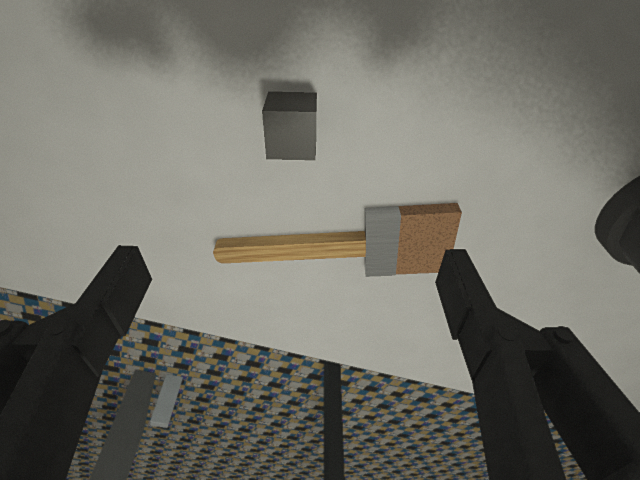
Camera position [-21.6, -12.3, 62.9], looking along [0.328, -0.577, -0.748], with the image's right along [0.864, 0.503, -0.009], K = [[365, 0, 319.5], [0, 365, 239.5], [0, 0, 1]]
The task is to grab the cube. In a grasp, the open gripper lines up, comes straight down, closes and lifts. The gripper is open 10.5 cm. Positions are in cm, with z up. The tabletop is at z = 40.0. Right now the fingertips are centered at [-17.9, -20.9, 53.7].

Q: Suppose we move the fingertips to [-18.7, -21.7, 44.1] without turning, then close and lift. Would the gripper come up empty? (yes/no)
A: yes
